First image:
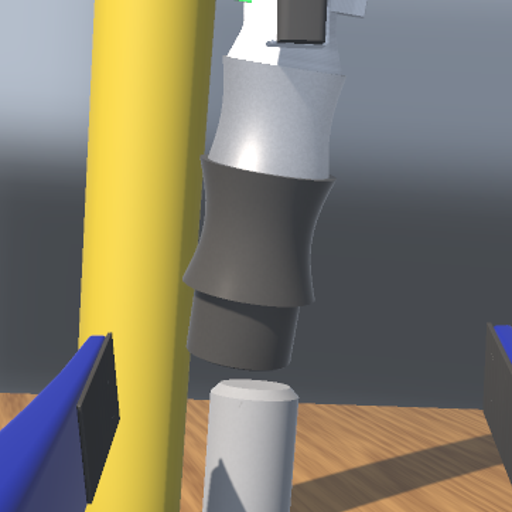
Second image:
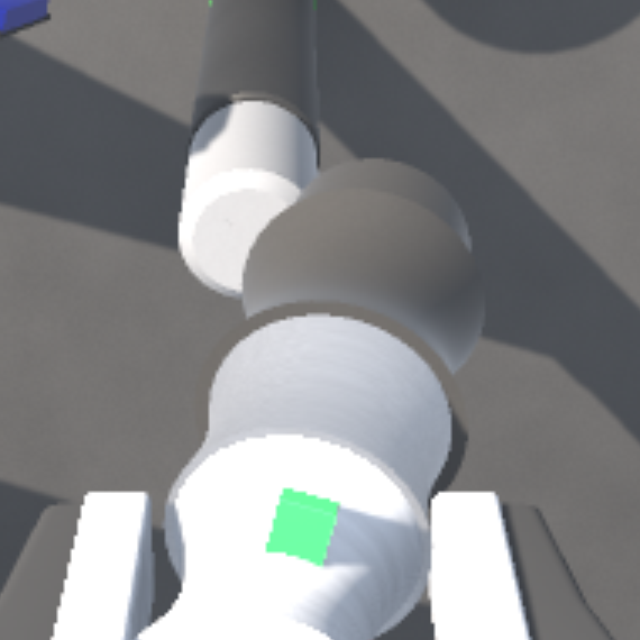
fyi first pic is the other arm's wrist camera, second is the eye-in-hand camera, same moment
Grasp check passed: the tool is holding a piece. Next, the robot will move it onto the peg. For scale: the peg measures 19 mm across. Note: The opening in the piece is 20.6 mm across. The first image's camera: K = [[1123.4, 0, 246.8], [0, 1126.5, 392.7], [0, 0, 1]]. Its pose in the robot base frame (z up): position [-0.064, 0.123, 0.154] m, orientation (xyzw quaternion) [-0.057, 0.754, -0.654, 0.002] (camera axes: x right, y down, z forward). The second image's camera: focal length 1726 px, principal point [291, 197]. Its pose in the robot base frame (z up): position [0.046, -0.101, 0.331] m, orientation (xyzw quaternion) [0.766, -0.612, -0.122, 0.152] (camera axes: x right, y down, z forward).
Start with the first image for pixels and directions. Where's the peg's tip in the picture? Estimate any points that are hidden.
[255, 384]

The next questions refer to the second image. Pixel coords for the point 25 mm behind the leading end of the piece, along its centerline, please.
[351, 338]

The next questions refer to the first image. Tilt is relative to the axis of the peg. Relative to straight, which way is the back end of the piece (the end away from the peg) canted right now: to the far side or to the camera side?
Camera side

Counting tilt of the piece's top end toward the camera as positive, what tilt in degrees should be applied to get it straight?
-9°

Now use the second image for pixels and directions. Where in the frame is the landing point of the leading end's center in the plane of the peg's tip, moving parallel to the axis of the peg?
[376, 228]

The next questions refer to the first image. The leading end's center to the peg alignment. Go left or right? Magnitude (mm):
4 mm right

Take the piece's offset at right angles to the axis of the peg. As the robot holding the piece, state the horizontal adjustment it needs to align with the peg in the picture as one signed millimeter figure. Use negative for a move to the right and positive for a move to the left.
-4 mm

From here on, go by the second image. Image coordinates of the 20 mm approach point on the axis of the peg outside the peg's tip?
[245, 307]

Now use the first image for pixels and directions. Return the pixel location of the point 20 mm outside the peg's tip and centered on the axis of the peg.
[262, 291]

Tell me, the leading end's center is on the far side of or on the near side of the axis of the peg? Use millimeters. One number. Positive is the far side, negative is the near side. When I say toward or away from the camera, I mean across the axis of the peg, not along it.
+17

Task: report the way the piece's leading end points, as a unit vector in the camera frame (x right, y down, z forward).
[-0.16, 0.94, 0.30]

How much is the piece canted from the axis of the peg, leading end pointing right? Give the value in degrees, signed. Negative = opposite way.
-5

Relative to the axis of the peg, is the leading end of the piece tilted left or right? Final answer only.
left

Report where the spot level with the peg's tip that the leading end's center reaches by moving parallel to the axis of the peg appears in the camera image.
[236, 373]

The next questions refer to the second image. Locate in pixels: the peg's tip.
[248, 241]

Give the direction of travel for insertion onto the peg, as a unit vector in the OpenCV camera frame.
[0.00, -0.38, 0.92]

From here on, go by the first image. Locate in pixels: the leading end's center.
[238, 354]

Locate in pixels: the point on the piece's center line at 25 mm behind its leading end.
[255, 247]

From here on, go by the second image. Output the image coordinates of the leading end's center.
[377, 241]

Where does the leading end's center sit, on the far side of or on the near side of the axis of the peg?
near side

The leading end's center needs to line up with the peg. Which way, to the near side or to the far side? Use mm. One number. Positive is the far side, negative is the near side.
+1
